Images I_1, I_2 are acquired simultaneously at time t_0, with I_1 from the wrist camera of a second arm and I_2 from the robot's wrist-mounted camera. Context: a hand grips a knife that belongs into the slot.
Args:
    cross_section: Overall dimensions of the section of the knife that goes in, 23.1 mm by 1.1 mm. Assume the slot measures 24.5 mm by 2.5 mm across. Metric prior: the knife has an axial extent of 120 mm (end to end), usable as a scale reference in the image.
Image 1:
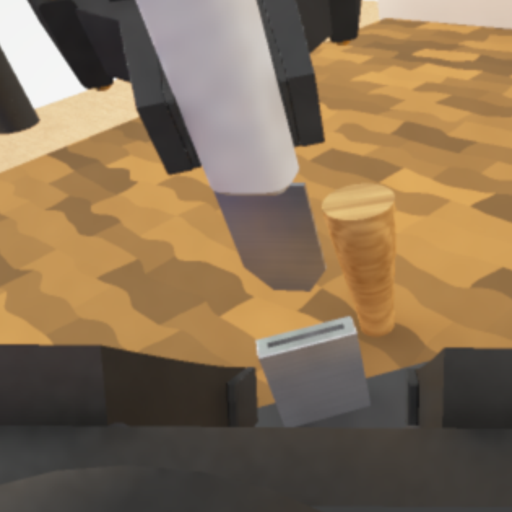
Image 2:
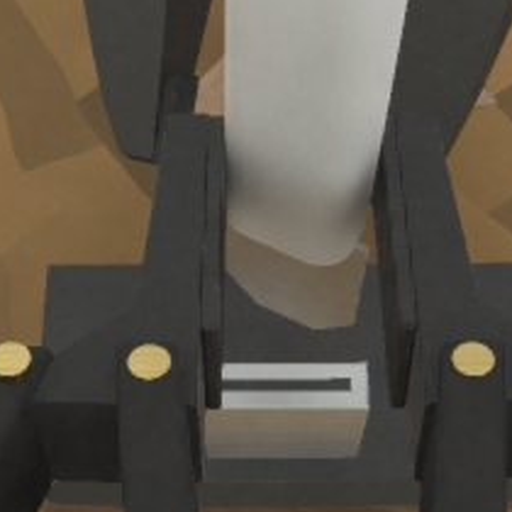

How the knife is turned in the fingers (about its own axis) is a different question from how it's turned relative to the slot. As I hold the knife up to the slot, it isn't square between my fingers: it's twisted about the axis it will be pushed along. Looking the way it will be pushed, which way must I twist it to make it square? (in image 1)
Counterclockwise
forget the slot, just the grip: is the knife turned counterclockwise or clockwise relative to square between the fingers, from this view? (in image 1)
clockwise
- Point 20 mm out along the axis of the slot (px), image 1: (291, 283)
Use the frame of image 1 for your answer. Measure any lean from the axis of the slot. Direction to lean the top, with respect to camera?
Away from the camera.
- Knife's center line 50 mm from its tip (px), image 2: (302, 152)
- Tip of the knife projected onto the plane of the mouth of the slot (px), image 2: (284, 358)
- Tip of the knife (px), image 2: (286, 315)
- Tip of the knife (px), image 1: (292, 290)
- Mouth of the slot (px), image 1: (305, 335)
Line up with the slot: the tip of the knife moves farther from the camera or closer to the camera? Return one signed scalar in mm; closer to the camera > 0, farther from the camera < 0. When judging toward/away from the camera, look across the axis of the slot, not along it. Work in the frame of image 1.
-5.2
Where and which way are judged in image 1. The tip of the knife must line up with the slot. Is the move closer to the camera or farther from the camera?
Farther
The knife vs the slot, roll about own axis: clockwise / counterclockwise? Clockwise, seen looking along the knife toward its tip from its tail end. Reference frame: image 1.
Clockwise
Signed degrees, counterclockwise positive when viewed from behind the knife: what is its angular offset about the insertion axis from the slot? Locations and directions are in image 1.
-26.6
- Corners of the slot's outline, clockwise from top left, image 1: (266, 343), (343, 323), (344, 328), (267, 348)
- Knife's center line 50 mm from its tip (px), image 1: (232, 106)
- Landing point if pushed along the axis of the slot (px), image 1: (308, 346)
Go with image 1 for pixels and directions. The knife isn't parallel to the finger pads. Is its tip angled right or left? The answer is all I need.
Right
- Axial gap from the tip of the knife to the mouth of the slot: 21.4 mm
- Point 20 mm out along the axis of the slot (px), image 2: (286, 347)
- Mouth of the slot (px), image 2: (284, 385)
